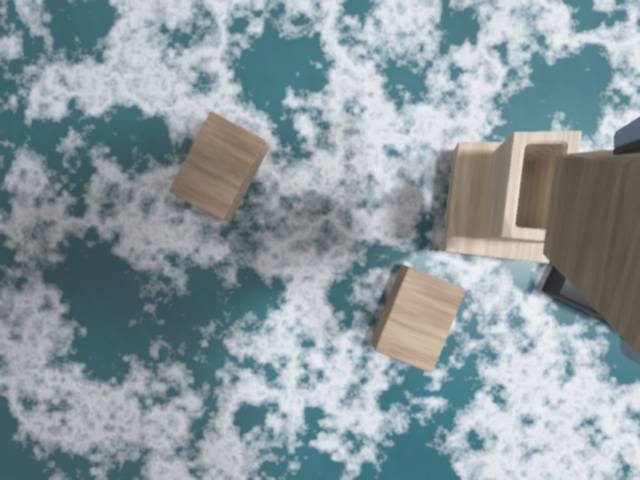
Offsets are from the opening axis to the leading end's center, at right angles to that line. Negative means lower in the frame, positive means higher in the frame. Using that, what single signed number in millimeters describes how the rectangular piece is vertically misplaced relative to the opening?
-11.9 mm

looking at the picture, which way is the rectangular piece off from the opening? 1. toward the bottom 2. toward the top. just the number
1

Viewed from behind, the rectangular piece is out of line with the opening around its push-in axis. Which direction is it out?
Counterclockwise

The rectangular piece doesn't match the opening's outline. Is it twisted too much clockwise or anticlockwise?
anticlockwise

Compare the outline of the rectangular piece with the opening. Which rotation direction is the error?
Counterclockwise

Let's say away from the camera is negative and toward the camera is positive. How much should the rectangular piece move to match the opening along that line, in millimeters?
-5.5 mm

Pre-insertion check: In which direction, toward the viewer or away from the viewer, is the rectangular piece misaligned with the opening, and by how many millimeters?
Toward the viewer, 5.5 mm

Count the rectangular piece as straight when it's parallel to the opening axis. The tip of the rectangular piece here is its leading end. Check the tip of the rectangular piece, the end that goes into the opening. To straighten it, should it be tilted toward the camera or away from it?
Toward the camera

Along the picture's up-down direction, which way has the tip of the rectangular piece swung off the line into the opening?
Upward

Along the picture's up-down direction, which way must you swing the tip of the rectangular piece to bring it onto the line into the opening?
Downward
